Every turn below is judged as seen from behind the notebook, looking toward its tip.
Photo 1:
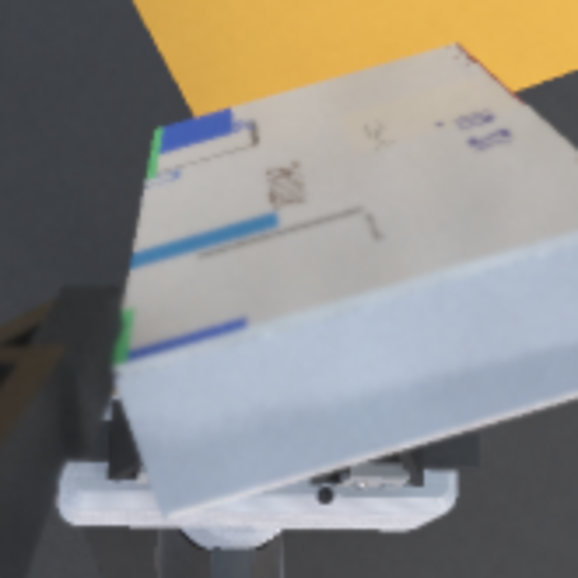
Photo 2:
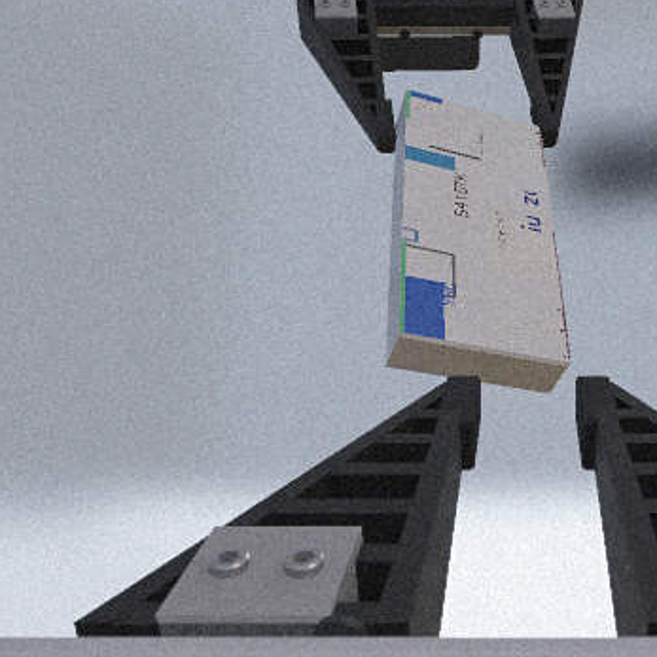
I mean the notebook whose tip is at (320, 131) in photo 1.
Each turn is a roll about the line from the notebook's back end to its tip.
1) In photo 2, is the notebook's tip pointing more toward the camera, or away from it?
toward
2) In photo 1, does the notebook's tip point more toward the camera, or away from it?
away
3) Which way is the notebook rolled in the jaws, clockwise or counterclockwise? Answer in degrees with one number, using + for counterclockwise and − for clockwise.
15
